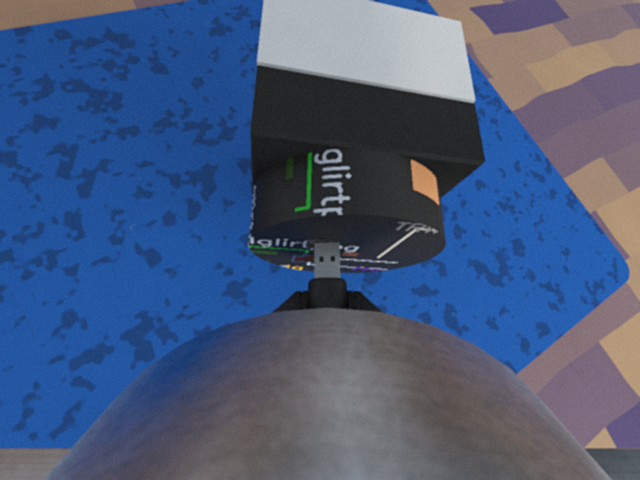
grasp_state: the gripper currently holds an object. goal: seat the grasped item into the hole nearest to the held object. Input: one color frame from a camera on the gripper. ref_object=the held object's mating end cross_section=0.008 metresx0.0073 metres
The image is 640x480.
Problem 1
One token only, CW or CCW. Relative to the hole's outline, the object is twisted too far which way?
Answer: CCW

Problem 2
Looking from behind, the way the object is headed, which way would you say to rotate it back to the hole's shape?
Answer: Clockwise.

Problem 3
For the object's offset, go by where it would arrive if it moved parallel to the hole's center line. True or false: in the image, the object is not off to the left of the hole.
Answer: True

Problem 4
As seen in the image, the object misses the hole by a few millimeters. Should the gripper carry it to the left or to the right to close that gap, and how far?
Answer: To the left, 2.6 mm

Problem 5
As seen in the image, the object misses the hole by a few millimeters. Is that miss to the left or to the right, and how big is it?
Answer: To the right, 2.6 mm
